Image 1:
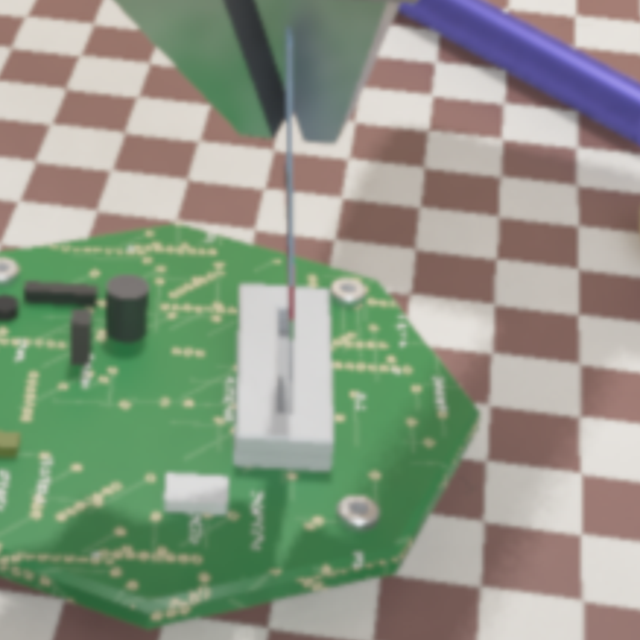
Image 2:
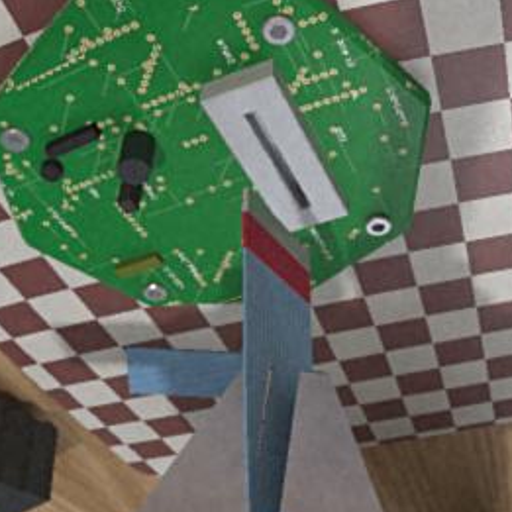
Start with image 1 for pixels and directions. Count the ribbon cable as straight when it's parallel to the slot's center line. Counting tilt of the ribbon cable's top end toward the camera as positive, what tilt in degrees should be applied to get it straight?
-11.8°

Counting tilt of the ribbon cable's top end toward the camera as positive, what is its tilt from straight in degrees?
11.8°

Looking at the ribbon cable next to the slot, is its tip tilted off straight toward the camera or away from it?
Its tip is tilted off away from the camera.

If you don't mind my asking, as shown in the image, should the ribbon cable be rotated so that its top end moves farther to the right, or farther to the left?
Its top end should move 4.1° farther to the right.

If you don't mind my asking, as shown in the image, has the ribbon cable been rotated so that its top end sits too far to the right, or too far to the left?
Its top end sits 4.1° too far to the left.

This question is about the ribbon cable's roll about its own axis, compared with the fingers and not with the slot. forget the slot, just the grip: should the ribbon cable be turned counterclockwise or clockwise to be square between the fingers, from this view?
clockwise

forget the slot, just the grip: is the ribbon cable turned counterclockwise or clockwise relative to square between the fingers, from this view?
counterclockwise
